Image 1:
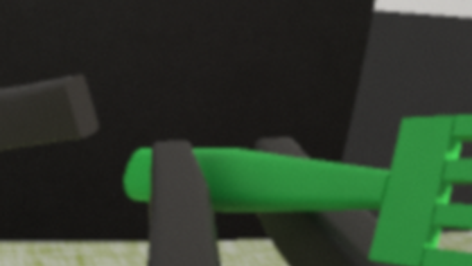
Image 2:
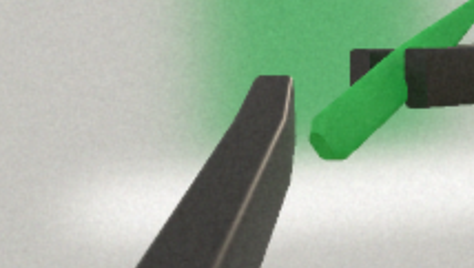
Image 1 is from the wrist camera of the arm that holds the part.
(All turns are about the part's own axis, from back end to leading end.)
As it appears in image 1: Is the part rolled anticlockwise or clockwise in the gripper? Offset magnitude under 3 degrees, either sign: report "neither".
clockwise
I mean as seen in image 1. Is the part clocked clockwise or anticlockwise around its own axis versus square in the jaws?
clockwise
